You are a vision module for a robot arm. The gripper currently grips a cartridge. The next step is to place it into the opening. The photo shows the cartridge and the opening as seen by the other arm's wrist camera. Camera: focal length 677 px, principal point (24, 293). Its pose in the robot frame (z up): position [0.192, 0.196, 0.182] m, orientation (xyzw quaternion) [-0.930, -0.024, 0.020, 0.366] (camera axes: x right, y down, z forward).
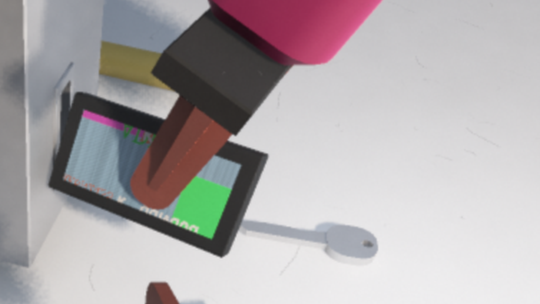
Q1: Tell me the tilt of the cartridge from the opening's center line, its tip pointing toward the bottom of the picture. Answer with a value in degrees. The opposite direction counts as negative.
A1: -8
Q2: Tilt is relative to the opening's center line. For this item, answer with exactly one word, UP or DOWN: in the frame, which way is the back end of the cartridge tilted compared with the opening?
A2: DOWN
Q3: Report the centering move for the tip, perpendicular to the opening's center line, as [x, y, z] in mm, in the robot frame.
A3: [1.8, 5.7, -0.2]
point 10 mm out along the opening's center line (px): (92, 135)
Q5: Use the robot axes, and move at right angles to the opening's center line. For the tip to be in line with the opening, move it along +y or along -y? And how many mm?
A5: +y, 5.7 mm
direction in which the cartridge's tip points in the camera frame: [-0.83, -0.41, 0.38]
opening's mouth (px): (64, 129)
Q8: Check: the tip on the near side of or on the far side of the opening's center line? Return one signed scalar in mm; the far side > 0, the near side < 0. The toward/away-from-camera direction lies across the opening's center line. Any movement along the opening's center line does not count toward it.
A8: -5.0
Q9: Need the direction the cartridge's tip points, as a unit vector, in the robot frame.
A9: [-0.86, 0.51, 0.01]
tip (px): (66, 140)
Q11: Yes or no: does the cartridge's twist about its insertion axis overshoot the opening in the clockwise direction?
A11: Yes
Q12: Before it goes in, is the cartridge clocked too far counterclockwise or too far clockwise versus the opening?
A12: clockwise
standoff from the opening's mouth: 2.8 mm
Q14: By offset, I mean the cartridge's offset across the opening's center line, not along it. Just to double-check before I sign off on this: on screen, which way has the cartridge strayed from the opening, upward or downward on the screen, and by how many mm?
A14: Downward, 3.3 mm
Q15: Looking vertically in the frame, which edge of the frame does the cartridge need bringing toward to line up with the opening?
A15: The top edge
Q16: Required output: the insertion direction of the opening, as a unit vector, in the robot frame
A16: [-0.95, 0.30, 0.00]
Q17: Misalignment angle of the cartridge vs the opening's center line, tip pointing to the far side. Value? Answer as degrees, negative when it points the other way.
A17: 10
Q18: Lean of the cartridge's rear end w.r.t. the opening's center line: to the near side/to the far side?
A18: near side
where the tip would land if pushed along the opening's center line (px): (58, 138)
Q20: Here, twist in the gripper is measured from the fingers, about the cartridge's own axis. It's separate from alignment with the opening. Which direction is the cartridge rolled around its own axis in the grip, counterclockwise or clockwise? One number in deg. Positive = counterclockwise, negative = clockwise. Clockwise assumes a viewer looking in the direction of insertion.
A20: -29
